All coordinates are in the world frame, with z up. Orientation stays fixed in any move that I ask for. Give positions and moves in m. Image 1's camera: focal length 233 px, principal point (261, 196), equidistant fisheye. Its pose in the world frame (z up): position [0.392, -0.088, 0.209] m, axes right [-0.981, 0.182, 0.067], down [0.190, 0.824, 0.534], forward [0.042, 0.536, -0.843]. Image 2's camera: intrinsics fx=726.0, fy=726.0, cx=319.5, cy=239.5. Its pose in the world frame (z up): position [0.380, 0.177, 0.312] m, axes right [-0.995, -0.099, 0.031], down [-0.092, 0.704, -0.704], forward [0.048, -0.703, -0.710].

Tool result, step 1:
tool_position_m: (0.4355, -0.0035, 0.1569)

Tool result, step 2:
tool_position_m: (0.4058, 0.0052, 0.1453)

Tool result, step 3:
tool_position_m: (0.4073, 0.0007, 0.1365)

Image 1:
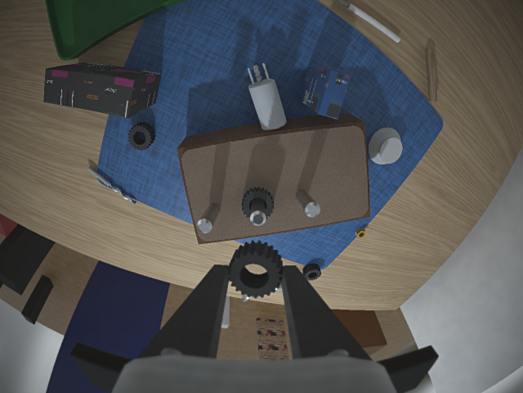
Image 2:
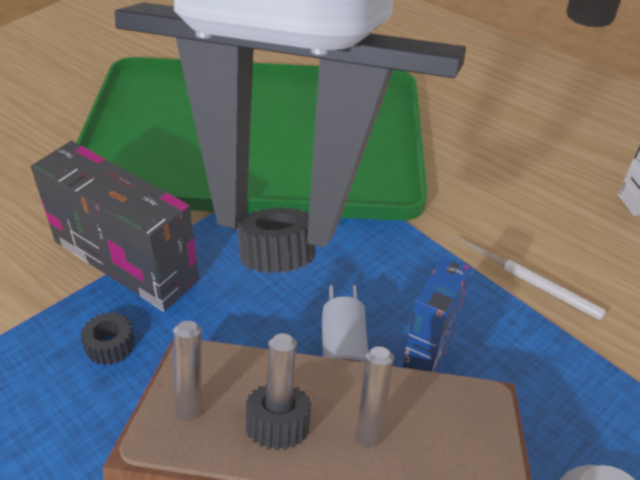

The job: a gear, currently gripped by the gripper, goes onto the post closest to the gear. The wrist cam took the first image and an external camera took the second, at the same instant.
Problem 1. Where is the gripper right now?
(0.4073, 0.0007, 0.1365)
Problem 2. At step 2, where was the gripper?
(0.4058, 0.0052, 0.1453)
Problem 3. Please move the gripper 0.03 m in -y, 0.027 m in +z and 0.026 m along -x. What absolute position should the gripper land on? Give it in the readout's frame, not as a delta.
(0.3813, -0.0293, 0.1635)
